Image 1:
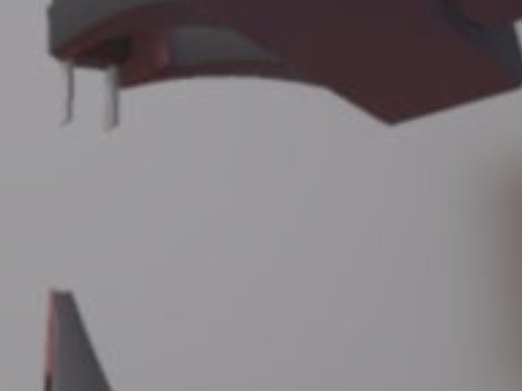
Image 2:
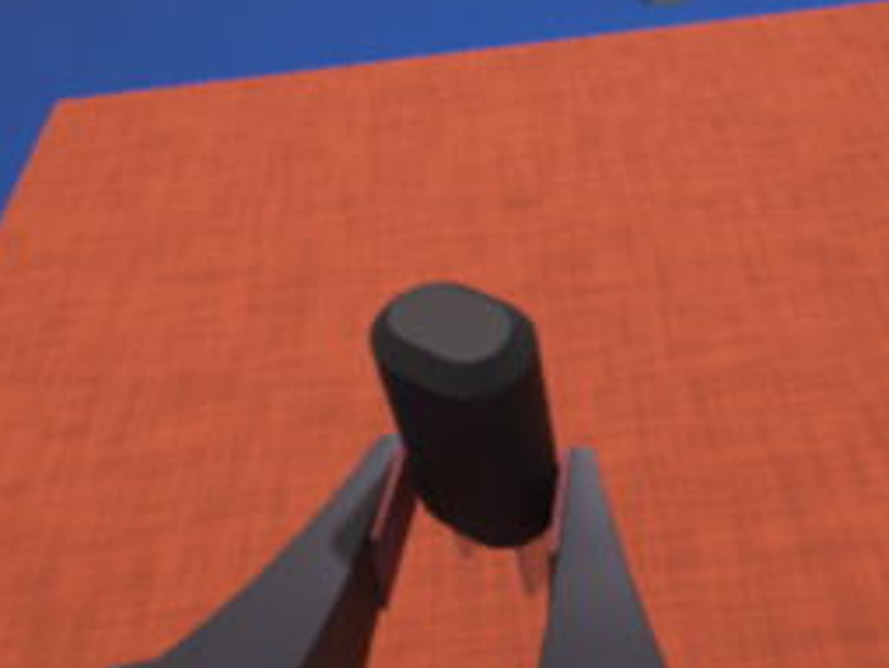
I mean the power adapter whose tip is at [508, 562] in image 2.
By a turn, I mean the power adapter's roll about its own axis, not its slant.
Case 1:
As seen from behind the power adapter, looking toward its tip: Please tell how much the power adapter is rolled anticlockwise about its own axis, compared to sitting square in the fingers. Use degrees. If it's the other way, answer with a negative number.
-28.0

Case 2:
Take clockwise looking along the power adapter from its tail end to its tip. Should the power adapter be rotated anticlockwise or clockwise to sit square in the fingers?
anticlockwise
